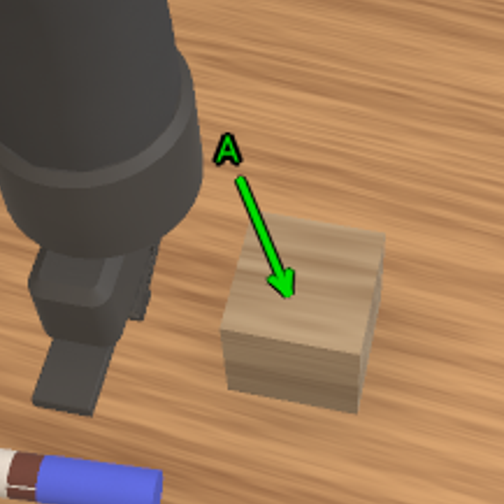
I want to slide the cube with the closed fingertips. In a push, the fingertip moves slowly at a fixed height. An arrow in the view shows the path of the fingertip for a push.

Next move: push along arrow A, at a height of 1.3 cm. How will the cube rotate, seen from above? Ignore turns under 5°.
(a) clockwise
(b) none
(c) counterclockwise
c
